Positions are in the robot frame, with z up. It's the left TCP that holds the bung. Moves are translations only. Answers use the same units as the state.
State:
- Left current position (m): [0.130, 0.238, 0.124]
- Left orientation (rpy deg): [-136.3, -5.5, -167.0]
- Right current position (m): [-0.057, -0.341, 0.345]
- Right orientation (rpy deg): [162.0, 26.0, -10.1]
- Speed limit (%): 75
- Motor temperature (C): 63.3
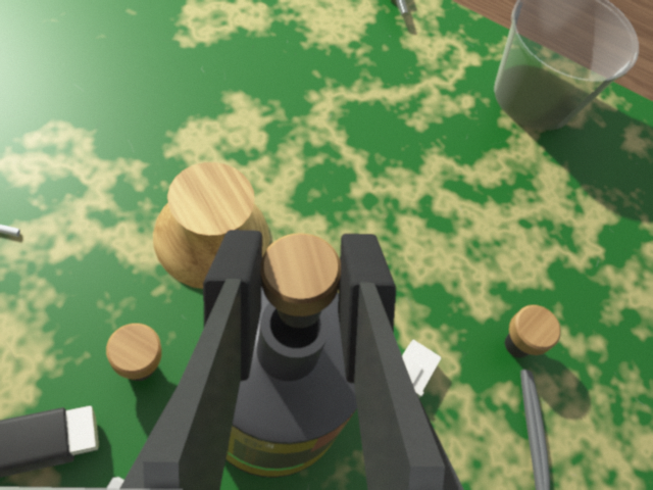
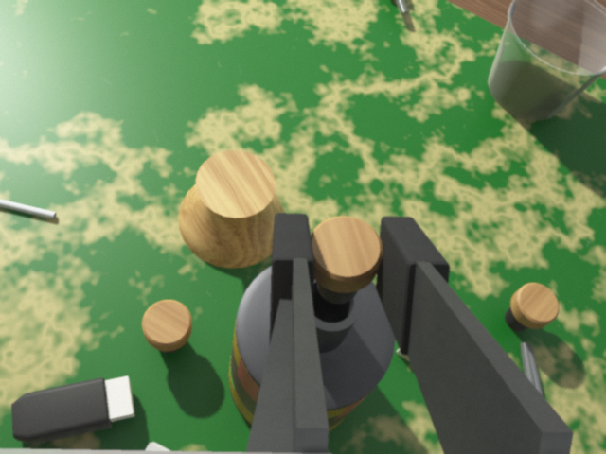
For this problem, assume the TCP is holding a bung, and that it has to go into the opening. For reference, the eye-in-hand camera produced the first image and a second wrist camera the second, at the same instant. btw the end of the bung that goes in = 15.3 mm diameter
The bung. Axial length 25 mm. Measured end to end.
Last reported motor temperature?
63.3 C

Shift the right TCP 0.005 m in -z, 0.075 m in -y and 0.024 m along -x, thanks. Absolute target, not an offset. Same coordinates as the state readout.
[-0.081, -0.416, 0.340]
